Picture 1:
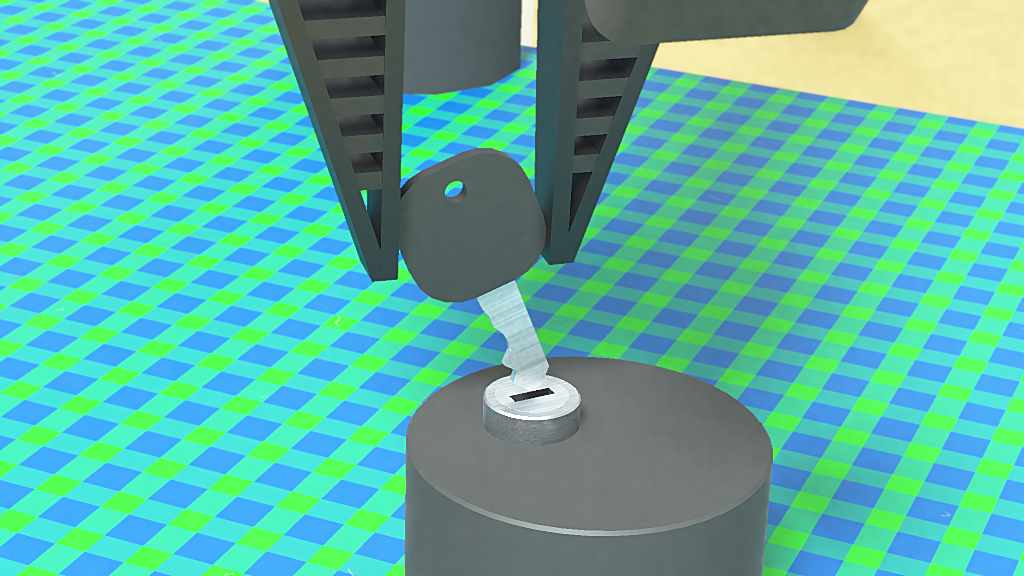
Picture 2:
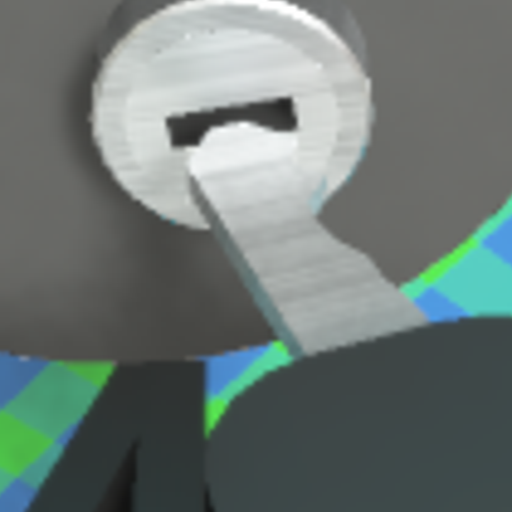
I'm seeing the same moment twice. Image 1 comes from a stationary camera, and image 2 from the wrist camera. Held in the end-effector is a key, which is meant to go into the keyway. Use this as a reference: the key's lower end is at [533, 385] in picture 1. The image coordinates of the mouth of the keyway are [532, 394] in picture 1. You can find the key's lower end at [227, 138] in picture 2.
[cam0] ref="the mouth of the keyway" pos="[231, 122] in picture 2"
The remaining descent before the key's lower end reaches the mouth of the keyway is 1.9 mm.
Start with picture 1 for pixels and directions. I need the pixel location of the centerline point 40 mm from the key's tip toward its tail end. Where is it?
[460, 205]
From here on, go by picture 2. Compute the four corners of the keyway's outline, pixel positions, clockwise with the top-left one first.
[164, 116], [292, 95], [299, 129], [172, 149]
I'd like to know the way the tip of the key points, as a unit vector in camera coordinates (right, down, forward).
[-0.37, -0.62, 0.69]
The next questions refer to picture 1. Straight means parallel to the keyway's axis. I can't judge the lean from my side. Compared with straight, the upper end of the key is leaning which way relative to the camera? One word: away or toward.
toward
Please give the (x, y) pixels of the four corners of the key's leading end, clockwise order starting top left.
[526, 386], [537, 380], [541, 385], [529, 390]
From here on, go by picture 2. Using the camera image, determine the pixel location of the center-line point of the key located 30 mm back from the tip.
[432, 444]
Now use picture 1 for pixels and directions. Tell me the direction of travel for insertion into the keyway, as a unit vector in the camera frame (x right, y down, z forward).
[-0.03, 0.91, 0.42]
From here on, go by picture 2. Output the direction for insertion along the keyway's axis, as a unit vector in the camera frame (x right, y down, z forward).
[0.00, -0.64, 0.77]
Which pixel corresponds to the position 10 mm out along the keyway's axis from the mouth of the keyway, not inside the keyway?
[231, 213]
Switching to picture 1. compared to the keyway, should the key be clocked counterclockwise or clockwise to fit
counterclockwise
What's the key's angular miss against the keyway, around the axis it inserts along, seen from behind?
10.6 degrees clockwise
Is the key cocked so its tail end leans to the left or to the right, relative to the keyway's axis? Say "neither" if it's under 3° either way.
Left
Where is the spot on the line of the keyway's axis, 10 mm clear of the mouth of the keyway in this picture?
[533, 346]
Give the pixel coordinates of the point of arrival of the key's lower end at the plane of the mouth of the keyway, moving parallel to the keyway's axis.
[533, 394]
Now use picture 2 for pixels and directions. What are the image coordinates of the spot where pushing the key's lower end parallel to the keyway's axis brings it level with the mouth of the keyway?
[228, 122]
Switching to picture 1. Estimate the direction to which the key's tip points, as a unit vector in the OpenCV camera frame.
[0.33, 0.82, 0.47]
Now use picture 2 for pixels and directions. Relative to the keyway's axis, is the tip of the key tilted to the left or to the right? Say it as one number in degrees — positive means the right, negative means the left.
-21.5
